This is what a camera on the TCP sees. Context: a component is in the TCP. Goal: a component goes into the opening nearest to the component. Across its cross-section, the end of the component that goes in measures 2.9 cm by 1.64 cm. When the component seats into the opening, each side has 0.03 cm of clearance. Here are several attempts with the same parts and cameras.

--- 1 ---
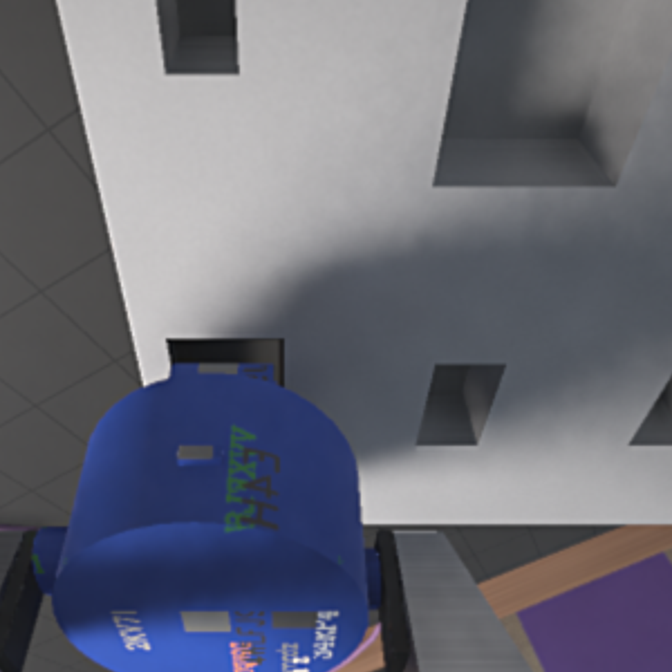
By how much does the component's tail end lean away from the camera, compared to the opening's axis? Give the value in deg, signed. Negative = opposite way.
0
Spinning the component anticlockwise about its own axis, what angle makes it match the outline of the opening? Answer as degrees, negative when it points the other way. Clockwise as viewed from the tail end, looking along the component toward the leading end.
0
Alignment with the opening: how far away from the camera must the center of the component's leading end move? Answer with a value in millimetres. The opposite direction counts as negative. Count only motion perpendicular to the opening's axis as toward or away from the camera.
0.0
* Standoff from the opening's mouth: 3.8 mm

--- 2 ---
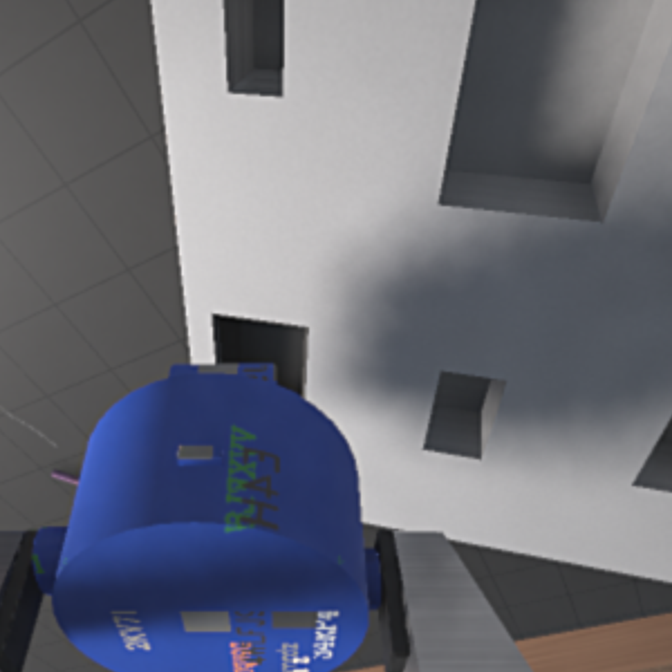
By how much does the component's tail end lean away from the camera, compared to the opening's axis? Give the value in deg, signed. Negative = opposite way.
0
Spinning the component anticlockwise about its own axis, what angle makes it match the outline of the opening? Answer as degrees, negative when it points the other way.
0
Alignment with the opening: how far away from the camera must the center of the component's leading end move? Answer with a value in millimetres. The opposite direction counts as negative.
6.7
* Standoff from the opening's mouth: 19.6 mm

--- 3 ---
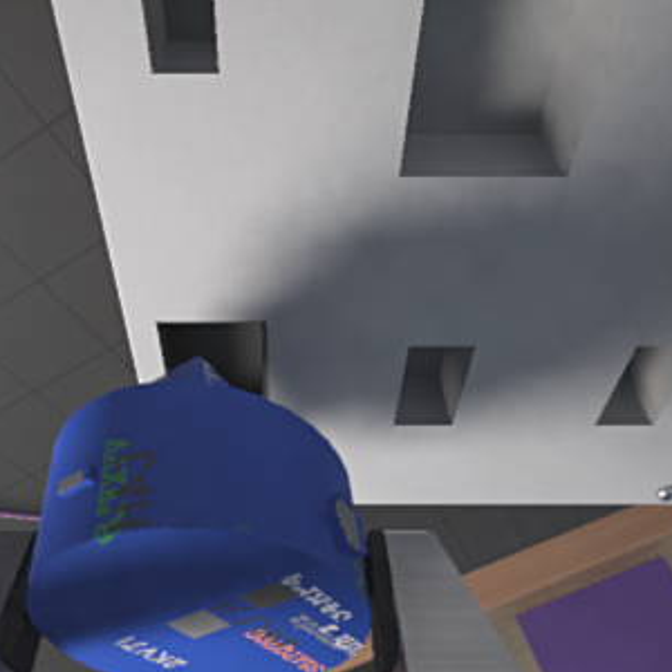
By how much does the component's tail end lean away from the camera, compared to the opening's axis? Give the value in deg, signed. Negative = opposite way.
-1
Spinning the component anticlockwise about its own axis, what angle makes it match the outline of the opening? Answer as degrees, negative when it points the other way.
-32
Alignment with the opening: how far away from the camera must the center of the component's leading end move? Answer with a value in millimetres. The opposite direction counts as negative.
2.0
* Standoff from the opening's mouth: 11.1 mm

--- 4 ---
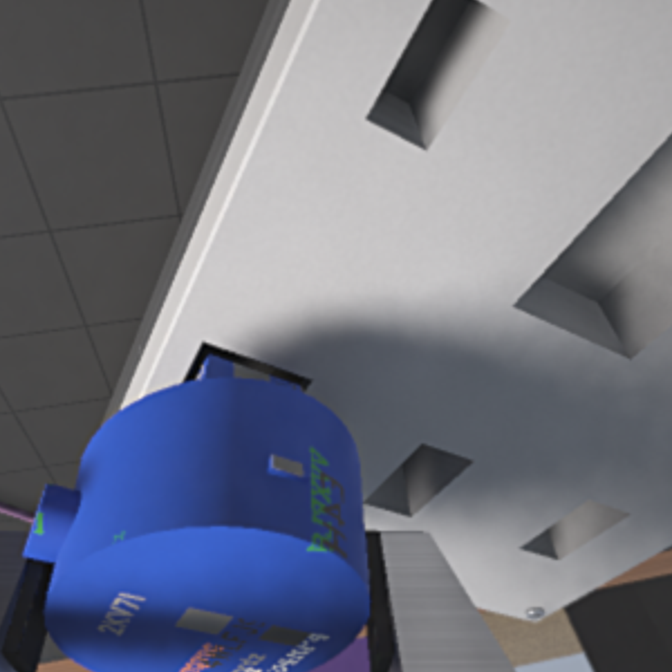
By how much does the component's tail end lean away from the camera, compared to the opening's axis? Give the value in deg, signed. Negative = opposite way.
0
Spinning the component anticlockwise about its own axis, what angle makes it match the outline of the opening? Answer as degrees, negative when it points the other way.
0
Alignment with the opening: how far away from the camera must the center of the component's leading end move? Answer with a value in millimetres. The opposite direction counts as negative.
-0.1
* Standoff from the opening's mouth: 0.2 mm
